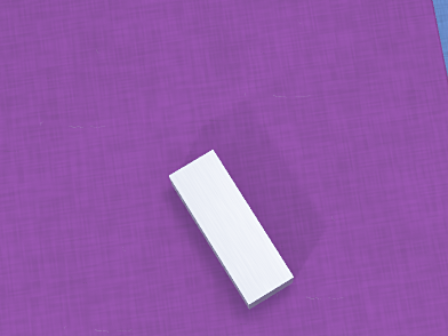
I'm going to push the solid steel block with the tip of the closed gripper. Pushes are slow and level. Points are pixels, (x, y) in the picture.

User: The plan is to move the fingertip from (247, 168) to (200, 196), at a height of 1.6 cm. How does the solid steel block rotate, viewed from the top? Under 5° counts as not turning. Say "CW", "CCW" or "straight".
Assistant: CCW
